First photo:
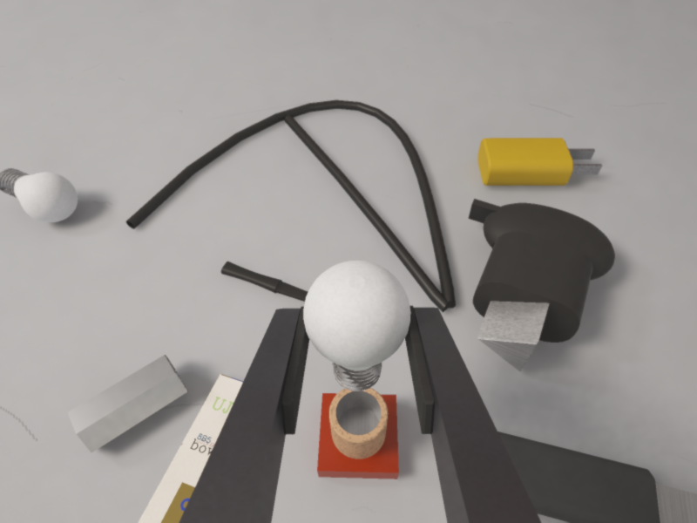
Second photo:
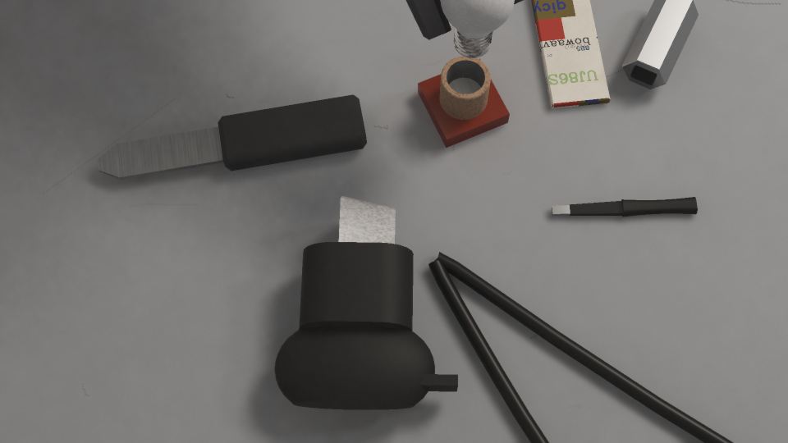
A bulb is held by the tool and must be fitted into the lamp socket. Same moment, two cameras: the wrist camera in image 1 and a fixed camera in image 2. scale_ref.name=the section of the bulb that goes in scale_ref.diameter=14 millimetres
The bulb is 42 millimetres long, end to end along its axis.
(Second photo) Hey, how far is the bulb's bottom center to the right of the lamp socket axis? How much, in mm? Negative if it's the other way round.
1.0
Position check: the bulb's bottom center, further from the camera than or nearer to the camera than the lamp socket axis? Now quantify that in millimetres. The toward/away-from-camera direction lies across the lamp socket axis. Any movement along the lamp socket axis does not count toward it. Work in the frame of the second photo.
Nearer, 1.3 mm
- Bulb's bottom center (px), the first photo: (357, 369)
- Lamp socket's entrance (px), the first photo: (358, 412)
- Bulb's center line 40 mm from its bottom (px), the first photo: (356, 288)
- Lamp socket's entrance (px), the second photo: (465, 77)
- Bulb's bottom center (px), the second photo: (472, 42)
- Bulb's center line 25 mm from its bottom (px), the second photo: (476, 4)
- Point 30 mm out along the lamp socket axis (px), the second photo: (470, 36)
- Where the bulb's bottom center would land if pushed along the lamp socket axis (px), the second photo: (468, 80)
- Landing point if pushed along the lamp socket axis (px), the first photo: (357, 407)
